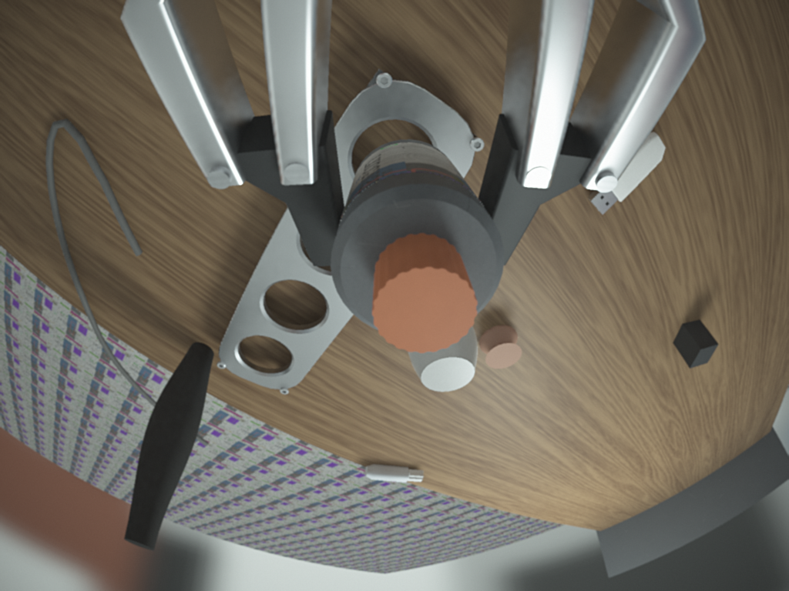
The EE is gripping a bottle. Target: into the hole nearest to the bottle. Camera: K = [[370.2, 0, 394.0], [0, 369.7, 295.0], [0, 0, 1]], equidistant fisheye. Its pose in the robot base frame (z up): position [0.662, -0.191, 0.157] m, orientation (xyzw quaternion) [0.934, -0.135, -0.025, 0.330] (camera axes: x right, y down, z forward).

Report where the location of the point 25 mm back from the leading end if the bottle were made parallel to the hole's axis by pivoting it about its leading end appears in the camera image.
(413, 228)
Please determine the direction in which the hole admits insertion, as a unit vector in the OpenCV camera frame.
[-0.04, -0.62, 0.78]
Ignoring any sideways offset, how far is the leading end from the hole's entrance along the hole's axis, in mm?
36.2 mm
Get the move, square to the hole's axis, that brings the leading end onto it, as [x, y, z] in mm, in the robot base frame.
[-2.8, -1.3, 0.0]
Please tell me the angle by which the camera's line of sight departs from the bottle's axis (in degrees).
17
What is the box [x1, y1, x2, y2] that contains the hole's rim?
[351, 120, 436, 199]
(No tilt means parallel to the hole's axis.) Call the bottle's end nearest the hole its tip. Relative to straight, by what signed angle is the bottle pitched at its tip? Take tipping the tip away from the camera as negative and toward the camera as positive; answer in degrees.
-6°
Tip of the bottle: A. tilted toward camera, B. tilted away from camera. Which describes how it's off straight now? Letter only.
B
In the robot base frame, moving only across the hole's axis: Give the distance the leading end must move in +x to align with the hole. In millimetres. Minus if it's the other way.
-2.8
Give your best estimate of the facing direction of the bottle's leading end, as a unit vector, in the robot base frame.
[0.00, -0.10, -1.00]
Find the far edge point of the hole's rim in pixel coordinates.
(400, 198)
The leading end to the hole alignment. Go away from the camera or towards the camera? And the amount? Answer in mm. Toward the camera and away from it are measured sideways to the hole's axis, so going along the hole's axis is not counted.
1.6 mm away
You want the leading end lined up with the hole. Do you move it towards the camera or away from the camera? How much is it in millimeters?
1.6 mm away
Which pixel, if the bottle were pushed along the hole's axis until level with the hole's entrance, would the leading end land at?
(399, 156)
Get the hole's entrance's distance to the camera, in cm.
14.9 cm
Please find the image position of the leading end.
(406, 190)
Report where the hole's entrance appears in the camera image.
(393, 161)
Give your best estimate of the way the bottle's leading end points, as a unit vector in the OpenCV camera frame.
[-0.02, -0.55, 0.84]
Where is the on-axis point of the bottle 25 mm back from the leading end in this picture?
(411, 220)
